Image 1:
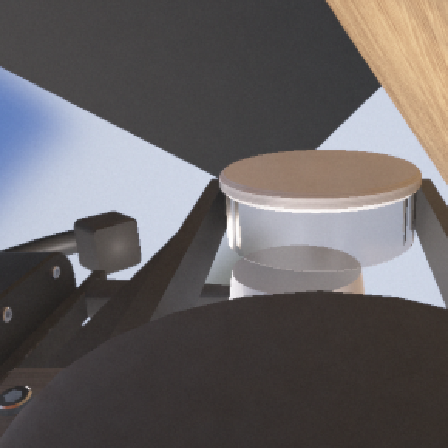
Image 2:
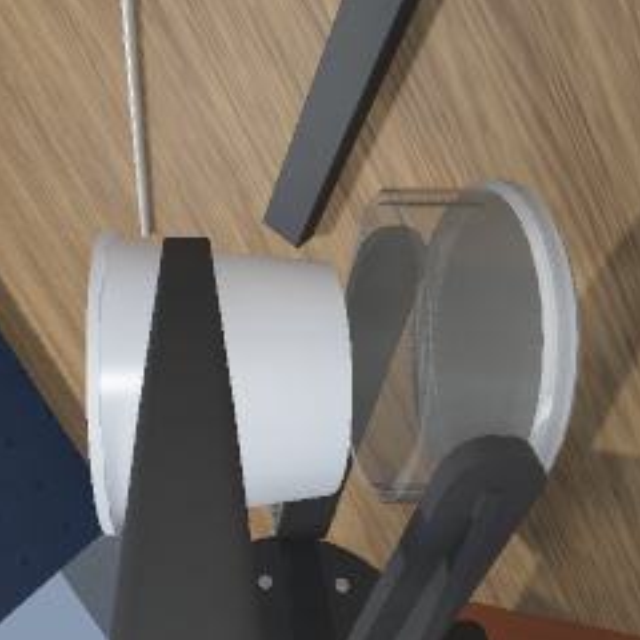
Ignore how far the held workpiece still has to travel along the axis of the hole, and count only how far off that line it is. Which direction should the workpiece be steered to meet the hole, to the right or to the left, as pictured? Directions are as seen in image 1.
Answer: It should be steered to the right.
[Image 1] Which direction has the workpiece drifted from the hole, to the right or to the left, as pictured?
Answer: It has drifted to the left.
